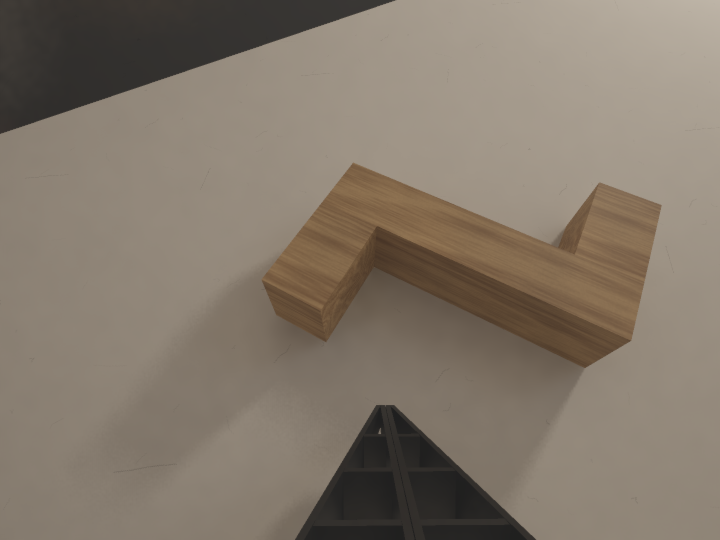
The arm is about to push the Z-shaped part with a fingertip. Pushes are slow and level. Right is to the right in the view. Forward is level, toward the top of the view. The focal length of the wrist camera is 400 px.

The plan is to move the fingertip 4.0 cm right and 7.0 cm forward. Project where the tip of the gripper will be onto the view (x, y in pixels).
[472, 245]

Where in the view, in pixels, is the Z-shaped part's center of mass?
[464, 261]

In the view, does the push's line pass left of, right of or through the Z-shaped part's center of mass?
Through it

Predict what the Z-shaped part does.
It slides along with almost no turn.

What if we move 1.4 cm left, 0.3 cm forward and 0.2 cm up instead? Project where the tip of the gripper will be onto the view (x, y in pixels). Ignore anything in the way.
[343, 406]

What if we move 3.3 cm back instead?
[388, 530]

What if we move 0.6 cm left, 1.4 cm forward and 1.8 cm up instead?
[368, 359]
